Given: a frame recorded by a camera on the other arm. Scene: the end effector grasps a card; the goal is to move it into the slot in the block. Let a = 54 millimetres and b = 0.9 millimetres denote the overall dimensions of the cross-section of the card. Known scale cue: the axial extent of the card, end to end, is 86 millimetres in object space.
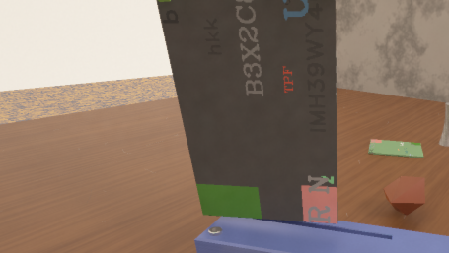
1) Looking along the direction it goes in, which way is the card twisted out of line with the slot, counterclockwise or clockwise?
It's twisted 4° counterclockwise out of line.
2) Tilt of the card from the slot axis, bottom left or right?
right
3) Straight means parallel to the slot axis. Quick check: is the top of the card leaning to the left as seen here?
Yes.
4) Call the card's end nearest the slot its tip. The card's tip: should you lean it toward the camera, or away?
away
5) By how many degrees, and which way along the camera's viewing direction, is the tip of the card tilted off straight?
2° toward the camera
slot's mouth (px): (321, 226)
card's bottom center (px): (269, 219)
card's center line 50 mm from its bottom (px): (252, 79)
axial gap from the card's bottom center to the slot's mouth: 3 mm
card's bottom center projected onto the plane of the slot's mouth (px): (269, 225)
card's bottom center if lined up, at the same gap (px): (321, 220)
